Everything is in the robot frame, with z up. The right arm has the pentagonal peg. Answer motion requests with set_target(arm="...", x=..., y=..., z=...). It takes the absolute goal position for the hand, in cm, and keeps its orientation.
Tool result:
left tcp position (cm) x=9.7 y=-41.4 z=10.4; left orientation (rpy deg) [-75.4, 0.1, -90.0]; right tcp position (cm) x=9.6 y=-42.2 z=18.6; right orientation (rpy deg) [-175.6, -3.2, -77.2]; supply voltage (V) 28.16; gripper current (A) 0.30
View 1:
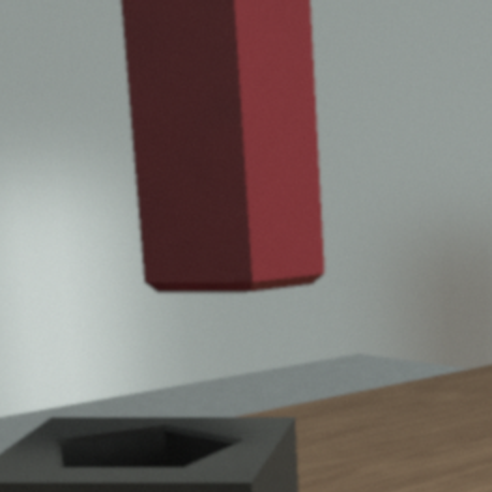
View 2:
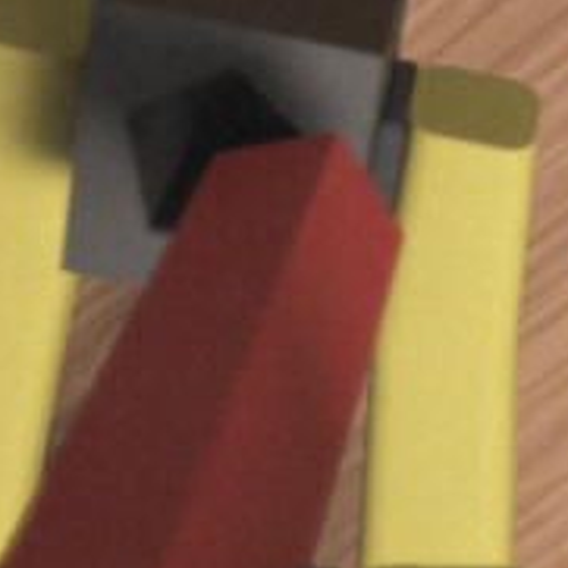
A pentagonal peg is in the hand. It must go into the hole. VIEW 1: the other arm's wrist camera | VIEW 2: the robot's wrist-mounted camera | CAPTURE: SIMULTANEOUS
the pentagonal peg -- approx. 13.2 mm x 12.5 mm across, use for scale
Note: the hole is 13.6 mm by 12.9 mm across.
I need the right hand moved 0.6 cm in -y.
set_target(arm="right", x=9.6, y=-42.8, z=18.6)
